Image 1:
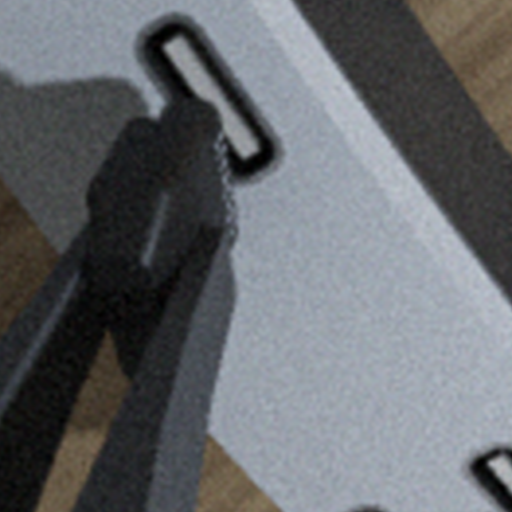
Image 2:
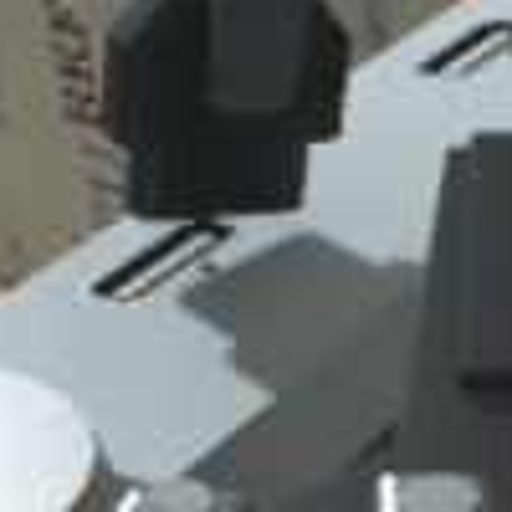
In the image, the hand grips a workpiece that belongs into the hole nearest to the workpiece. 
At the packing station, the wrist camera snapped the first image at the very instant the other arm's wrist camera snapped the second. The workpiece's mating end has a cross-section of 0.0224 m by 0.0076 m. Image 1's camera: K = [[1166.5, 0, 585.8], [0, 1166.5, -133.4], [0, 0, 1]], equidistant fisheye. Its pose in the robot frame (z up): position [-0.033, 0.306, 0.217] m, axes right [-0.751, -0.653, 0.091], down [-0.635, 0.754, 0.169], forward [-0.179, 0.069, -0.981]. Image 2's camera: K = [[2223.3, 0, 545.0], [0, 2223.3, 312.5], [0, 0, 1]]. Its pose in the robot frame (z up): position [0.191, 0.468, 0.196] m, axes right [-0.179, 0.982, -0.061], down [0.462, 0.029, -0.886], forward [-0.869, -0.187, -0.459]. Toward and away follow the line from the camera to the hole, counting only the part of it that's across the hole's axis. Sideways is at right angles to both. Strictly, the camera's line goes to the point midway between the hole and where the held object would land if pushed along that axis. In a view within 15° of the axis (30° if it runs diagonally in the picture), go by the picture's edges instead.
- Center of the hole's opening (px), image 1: (209, 101)
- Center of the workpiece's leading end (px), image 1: (202, 170)
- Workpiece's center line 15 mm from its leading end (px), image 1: (168, 245)
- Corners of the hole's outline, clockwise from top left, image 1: (133, 43), (182, 12), (284, 157), (235, 185)
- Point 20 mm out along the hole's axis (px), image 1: (172, 164)
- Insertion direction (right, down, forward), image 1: [-0.09, -0.17, 0.98]
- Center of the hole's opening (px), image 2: (163, 259)
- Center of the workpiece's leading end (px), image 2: (215, 206)
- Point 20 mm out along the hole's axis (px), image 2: (140, 108)
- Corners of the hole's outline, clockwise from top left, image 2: (78, 293), (192, 217), (244, 227), (132, 304)
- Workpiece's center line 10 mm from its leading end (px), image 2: (222, 131)
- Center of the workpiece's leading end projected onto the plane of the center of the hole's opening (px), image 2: (220, 244)
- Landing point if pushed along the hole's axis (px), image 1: (210, 154)
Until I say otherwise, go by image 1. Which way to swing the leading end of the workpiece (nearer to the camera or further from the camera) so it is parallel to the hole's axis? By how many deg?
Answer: Further, 12°
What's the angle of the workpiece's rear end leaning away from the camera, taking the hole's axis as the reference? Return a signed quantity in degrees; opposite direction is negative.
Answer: 12
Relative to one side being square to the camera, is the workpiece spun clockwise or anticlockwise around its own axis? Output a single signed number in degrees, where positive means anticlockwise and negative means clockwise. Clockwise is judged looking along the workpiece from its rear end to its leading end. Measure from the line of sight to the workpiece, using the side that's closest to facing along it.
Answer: 28
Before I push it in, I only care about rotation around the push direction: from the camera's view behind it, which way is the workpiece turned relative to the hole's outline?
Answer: Clockwise
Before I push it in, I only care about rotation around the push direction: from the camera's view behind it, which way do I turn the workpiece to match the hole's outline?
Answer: Counterclockwise
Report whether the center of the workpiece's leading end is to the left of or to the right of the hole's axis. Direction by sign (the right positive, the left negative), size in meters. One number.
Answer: 0.004
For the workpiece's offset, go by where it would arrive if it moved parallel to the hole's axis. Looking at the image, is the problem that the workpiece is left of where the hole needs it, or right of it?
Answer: It's right of it.
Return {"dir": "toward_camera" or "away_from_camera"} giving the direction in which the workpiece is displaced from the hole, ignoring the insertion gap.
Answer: {"dir": "away_from_camera"}
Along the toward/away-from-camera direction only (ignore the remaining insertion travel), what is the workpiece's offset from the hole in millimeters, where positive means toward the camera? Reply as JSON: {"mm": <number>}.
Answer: {"mm": -7}
